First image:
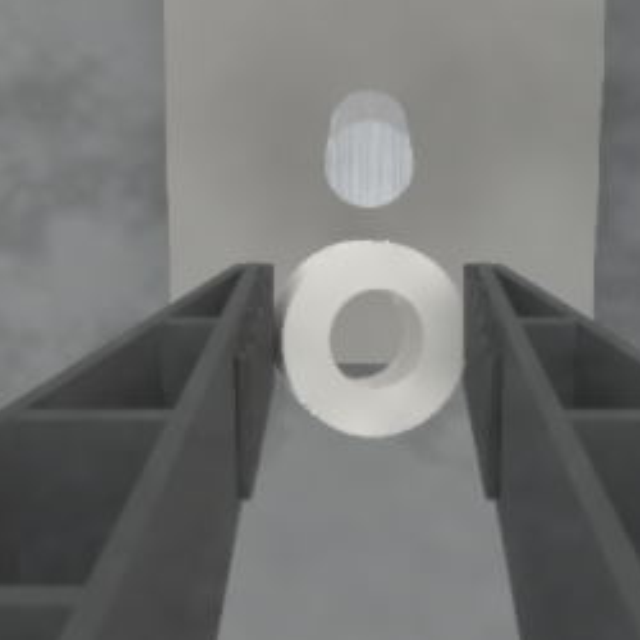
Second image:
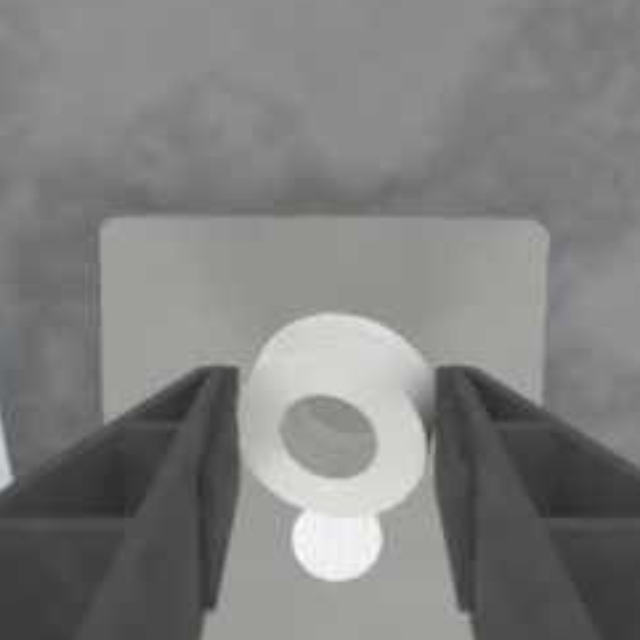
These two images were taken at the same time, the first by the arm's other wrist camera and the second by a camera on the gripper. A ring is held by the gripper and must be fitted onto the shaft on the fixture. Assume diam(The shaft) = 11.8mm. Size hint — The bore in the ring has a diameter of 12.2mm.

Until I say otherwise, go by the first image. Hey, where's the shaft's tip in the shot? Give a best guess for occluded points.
[368, 164]

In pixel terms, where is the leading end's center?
[359, 331]

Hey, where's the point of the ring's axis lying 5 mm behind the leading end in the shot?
[369, 335]

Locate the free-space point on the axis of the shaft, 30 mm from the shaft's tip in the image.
[368, 227]

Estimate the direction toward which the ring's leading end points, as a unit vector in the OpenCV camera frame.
[-0.24, 0.10, 0.96]

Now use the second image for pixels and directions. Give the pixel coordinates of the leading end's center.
[346, 394]

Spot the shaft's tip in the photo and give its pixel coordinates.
[336, 539]

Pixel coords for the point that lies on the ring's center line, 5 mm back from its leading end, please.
[336, 417]

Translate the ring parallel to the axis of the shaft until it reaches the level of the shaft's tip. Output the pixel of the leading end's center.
[346, 383]

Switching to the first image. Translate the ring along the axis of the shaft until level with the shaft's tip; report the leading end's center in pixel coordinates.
[360, 319]

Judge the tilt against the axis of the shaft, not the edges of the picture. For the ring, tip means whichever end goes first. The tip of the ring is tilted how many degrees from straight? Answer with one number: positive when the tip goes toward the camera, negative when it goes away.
-15.8°

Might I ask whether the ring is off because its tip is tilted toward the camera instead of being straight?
No

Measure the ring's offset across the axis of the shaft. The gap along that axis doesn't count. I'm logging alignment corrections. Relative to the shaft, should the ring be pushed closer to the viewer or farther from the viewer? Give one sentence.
It should be pushed closer to the viewer.

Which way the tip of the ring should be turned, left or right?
It should be turned to the right.

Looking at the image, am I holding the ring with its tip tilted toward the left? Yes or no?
Yes

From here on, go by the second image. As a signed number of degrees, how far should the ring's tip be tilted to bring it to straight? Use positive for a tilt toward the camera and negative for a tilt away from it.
-15.5°

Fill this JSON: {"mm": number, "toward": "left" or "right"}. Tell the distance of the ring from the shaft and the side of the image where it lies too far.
{"mm": 1.4, "toward": "right"}

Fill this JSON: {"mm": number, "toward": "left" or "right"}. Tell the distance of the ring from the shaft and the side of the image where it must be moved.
{"mm": 1.4, "toward": "left"}
